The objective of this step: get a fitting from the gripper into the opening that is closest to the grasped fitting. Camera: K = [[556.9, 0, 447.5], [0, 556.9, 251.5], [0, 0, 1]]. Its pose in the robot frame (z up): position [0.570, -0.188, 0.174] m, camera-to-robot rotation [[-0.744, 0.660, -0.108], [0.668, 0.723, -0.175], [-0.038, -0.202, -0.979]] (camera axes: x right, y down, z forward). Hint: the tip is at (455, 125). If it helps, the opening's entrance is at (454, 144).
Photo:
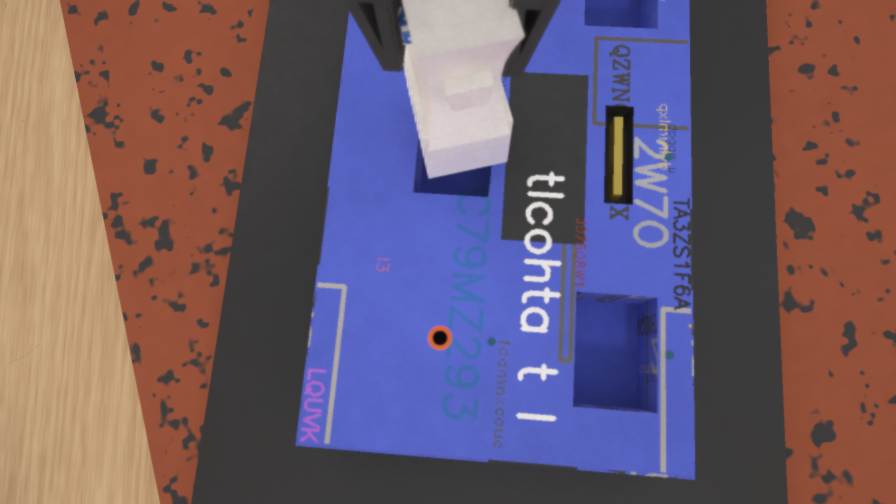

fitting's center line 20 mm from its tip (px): (454, 76)
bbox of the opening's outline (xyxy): [413, 94, 495, 197]
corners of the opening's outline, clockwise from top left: (422, 94), (495, 98), (489, 197), (413, 192)
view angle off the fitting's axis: 31°
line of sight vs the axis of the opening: 23°
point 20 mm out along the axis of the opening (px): (452, 110)
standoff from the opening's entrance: 6.4 mm
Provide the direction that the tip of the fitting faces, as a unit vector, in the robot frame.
[0.09, 0.08, -0.99]
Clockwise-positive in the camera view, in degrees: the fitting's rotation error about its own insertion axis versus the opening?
-17°
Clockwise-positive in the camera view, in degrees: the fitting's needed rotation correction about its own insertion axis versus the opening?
17°
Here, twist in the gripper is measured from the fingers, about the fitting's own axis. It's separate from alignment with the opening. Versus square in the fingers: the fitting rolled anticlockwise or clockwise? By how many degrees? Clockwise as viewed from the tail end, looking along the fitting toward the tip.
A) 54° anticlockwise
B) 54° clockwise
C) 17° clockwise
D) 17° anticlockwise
D
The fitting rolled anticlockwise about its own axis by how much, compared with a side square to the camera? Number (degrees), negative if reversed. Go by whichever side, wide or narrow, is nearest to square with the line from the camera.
11
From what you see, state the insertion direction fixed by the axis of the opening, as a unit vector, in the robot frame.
[0.00, 0.00, -1.00]
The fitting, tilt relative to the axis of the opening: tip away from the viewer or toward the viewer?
toward
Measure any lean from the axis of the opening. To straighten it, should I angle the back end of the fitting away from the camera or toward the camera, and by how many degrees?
Toward the camera, 7 degrees
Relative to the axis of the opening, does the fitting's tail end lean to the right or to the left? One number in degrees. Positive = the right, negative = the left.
1
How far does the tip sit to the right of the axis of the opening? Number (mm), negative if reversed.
0.5
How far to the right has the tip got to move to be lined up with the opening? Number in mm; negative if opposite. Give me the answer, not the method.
-0.5
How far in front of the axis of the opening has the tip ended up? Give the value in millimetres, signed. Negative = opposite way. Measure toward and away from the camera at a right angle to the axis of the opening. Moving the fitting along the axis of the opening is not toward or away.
-2.6
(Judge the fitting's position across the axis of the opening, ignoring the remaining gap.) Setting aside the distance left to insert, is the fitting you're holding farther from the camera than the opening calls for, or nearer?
Farther
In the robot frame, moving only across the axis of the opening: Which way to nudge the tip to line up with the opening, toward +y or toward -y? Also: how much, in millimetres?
1.7 mm +y
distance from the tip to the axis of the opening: 2.6 mm
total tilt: 7°
